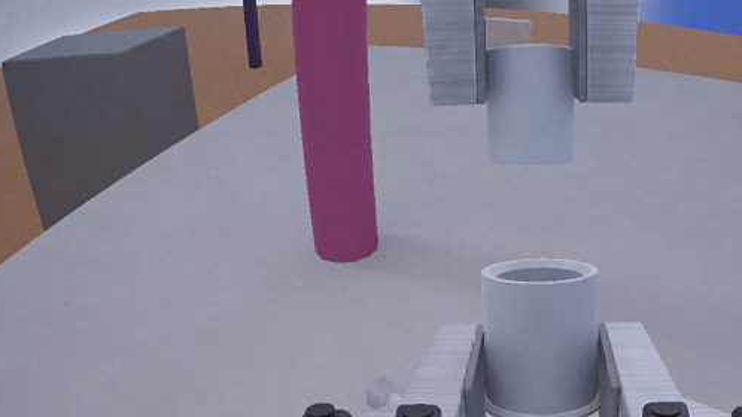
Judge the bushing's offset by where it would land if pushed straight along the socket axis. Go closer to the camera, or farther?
Farther.

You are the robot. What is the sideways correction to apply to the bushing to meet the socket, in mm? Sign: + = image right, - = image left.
+1 mm
